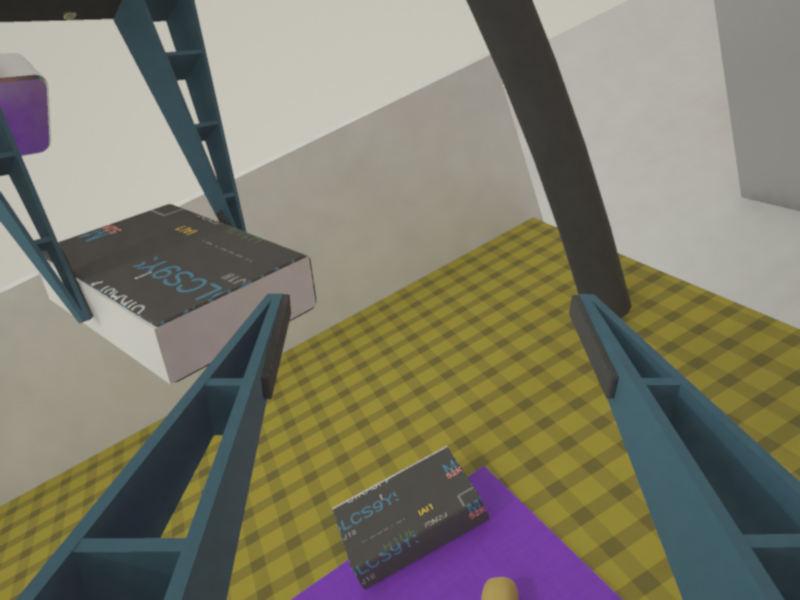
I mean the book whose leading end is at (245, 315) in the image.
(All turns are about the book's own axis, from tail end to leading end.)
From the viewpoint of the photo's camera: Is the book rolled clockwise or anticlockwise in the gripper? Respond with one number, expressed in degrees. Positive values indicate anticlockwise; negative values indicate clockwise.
6
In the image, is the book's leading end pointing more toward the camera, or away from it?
toward
